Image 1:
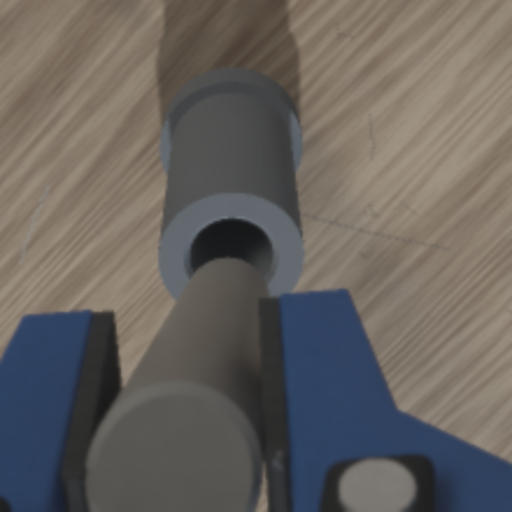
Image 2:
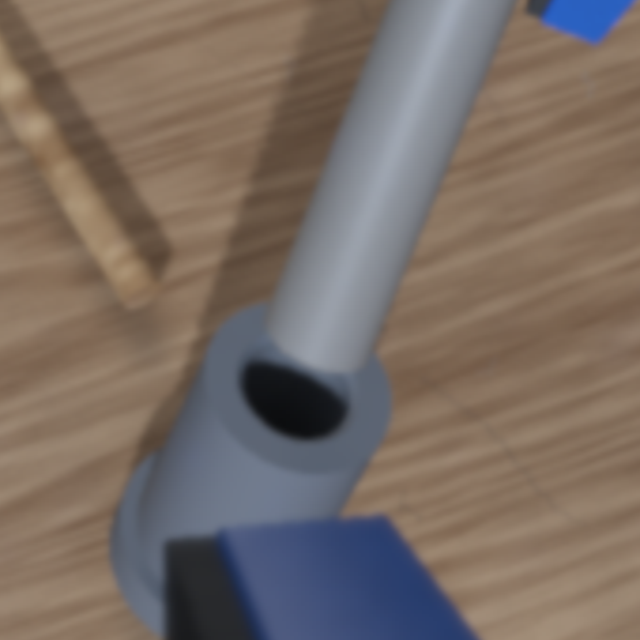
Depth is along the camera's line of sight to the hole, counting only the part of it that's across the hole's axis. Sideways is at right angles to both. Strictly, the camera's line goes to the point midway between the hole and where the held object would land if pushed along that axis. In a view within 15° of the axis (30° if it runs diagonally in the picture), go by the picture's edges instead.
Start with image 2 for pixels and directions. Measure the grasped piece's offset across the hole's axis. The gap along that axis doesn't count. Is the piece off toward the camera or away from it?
toward

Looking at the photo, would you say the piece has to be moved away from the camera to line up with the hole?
Yes

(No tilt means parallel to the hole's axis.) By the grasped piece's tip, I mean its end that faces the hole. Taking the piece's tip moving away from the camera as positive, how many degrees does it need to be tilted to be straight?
25.5°

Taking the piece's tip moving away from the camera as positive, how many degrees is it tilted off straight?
-25.5°

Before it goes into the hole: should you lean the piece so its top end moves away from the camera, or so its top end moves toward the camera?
toward
